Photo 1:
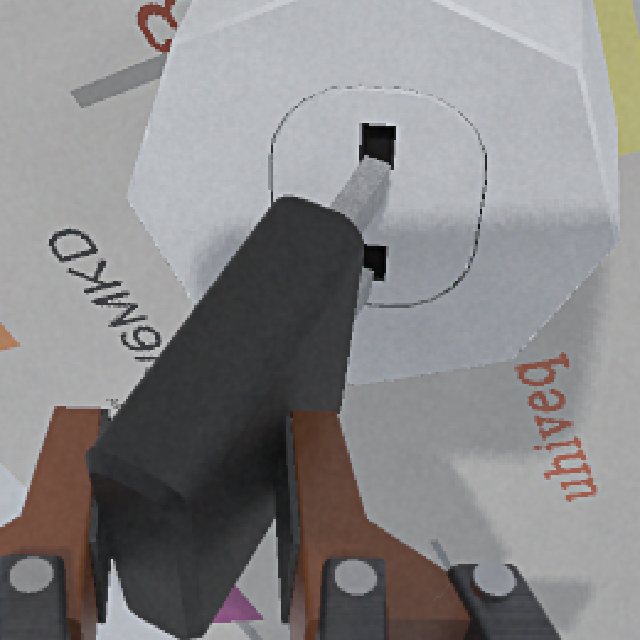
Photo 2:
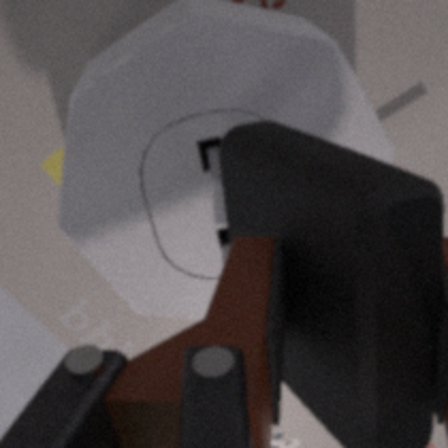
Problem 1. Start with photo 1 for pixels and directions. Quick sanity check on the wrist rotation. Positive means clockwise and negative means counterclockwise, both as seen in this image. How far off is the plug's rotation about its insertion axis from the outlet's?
6°

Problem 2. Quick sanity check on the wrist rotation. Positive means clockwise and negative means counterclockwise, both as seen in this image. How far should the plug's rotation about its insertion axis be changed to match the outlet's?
-6°

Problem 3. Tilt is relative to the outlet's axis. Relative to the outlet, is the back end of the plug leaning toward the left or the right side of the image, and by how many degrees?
Toward the left side, 16 degrees

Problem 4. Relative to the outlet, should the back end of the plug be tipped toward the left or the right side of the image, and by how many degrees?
Toward the right side, 16 degrees

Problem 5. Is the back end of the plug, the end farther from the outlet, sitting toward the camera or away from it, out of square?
Away from it
